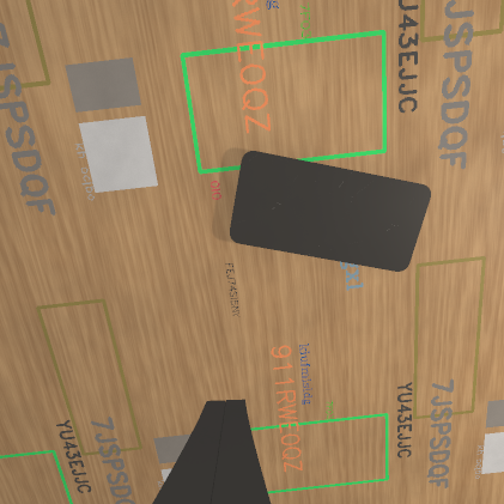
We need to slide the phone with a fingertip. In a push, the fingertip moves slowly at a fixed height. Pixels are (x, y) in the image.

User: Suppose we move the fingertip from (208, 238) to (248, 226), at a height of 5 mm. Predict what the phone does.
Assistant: It slides along with almost no turn.
